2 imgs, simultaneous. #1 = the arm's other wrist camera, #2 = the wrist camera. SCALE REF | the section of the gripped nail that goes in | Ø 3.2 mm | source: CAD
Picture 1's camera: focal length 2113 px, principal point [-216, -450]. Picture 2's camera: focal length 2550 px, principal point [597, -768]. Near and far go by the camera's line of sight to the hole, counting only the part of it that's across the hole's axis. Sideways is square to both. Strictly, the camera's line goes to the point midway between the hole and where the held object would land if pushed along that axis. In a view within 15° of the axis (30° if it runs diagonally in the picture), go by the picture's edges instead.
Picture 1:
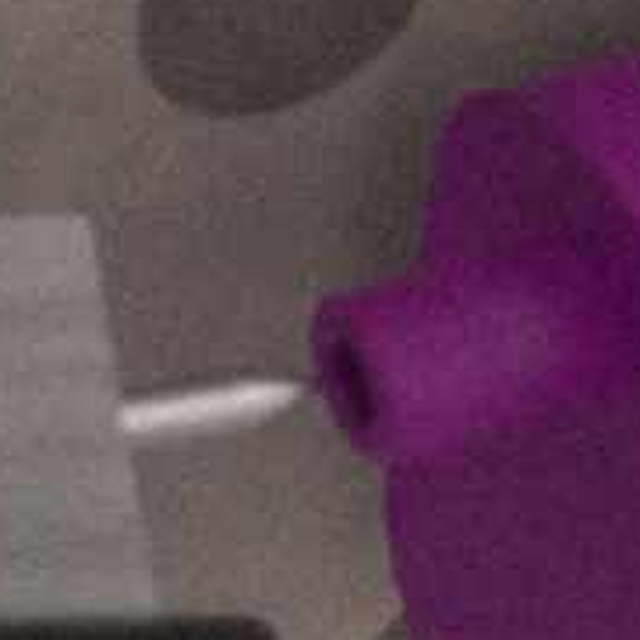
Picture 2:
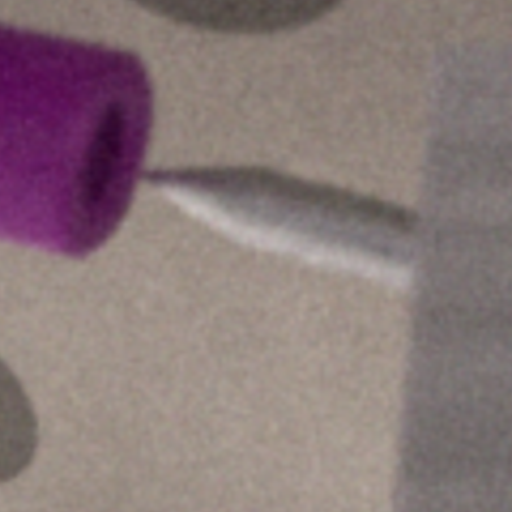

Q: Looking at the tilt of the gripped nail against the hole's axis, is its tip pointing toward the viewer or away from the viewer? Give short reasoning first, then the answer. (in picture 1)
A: If it were straight, the gripped nail would be seen about 69° from end-on
It's seen about 64° from end-on
Its rear end leans 69 - 64 = 5° toward the viewer, so its tip points away from the viewer
So: Away
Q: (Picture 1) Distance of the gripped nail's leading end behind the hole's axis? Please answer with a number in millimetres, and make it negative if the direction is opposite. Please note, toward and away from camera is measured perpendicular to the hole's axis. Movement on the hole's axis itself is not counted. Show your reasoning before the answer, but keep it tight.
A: Picture 1: tip at [322, 384], hole at [346, 381]
Picture 2: tip at [145, 174], hole at [112, 155]
Let g be the gap along the axis, d the offset away from picture 1's camera, and s the offset downward in picture 1
s ≈ -0.2 mm
In picture 1 it looks 1.2 mm out along the axis: 0.93 g + 0.38 d = 1.2
In picture 2 it looks 0.4 mm across the axis (down is positive): -0.95 d + 0.32 s = 0.4
Solving: g = 1.5 mm, d = -0.5 mm
So: -0.5
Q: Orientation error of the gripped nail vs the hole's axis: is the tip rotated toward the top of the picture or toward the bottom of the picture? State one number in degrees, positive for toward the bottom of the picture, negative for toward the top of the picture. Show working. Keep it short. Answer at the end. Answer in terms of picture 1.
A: Tip at [322, 384]
10 mm back along its center line: [148, 415]
If it were straight, that would be at [148, 434]
The difference has a component of 17.5 px toward the top of the picture
At about 21.21 px/mm, that's 17.5 / 21.21 = 0.8 mm
Its rear end leans asin(0.8 / 10) = 5° that way, so its tip points toward the bottom of the picture
So: 5
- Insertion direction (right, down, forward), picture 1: [0.96, -0.17, 0.23]
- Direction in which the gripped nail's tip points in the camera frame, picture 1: [0.96, -0.06, 0.26]
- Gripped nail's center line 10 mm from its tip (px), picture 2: [365, 237]
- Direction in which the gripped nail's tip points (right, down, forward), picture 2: [-0.96, -0.20, 0.19]
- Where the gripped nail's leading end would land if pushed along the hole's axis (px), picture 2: [113, 166]
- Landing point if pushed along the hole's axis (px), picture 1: [348, 376]
